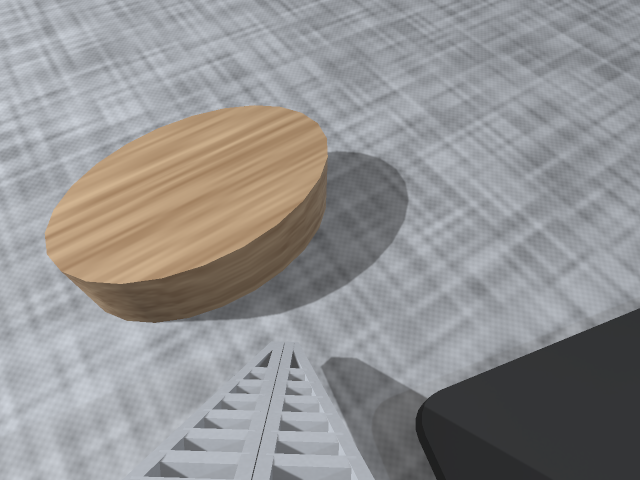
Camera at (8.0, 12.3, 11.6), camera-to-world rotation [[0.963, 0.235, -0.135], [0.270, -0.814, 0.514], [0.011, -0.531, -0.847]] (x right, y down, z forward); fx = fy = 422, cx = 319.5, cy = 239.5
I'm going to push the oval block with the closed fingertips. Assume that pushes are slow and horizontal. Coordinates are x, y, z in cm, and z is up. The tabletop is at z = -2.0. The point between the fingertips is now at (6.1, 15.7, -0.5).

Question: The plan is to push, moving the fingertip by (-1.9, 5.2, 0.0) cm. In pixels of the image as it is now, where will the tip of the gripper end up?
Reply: (279, 198)

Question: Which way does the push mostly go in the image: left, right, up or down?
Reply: up

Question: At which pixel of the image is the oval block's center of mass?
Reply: (207, 208)

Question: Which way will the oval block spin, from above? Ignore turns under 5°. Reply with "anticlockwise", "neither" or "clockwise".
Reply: anticlockwise
